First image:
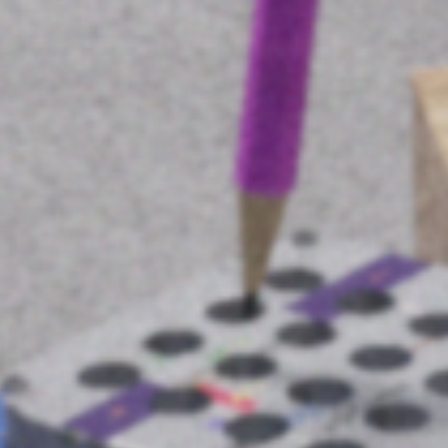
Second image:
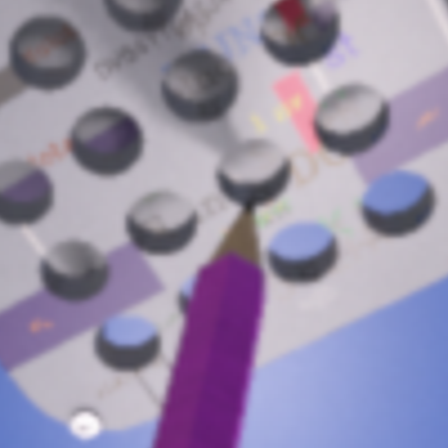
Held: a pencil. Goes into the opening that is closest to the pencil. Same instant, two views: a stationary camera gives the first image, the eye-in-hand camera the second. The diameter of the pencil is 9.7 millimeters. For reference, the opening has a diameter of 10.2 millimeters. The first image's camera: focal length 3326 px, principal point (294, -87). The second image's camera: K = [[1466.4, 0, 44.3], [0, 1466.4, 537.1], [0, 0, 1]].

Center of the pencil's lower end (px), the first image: (247, 323)
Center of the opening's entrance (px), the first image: (245, 366)
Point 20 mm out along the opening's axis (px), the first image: (241, 242)
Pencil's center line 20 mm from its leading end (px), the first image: (262, 196)
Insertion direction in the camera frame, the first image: [0.03, 0.95, 0.30]
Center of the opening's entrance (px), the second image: (253, 173)
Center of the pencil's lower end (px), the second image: (249, 202)
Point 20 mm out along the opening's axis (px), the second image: (262, 248)
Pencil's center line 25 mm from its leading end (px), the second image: (228, 301)
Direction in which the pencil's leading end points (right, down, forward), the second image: [0.21, -0.64, 0.74]
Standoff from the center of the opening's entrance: 7 mm
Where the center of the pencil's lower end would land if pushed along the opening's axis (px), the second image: (247, 178)
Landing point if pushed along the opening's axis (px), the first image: (249, 364)

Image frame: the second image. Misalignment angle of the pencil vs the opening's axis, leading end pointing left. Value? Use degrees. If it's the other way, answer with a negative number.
-9

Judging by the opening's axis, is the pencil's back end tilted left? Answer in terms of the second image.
Yes

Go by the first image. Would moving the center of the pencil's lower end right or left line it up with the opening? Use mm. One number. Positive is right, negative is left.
-1
